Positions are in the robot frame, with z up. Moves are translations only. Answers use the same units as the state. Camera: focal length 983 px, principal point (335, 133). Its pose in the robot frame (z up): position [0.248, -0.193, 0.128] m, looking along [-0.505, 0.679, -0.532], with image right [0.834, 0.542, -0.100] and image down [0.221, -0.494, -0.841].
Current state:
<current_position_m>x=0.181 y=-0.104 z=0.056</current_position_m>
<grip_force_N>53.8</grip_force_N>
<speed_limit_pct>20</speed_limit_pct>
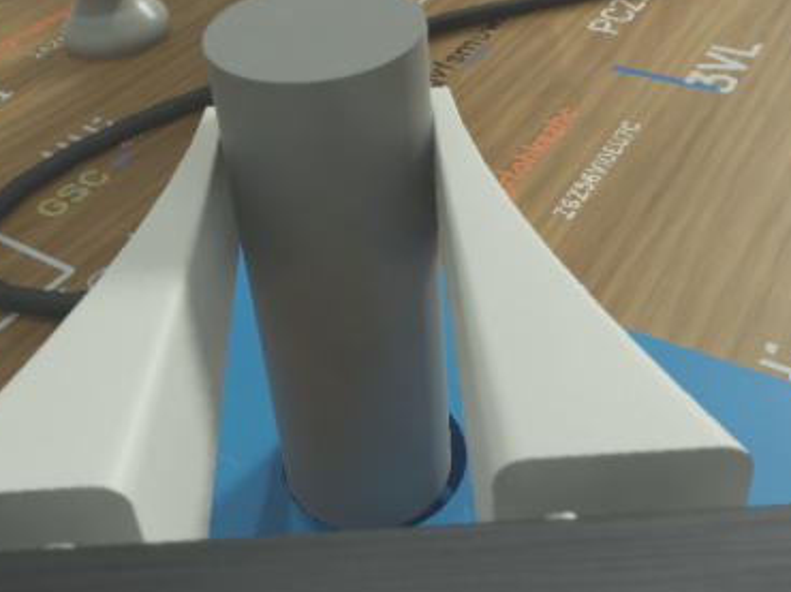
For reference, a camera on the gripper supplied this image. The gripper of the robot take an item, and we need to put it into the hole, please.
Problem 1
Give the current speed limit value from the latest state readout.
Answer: 20%
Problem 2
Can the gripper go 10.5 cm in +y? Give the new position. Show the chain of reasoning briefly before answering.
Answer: Now at x=0.181 y=-0.104 z=0.056
Move by x=0.000 y=0.105 z=0.000
x: 0.181 + 0.000 = 0.181
y: -0.104 + 0.105 = 0.001
z: 0.056 + 0.000 = 0.056
=> x=0.181 y=0.001 z=0.056
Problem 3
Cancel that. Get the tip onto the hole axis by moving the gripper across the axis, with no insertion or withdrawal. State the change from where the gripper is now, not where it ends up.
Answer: x=0.000 y=0.001 z=0.000
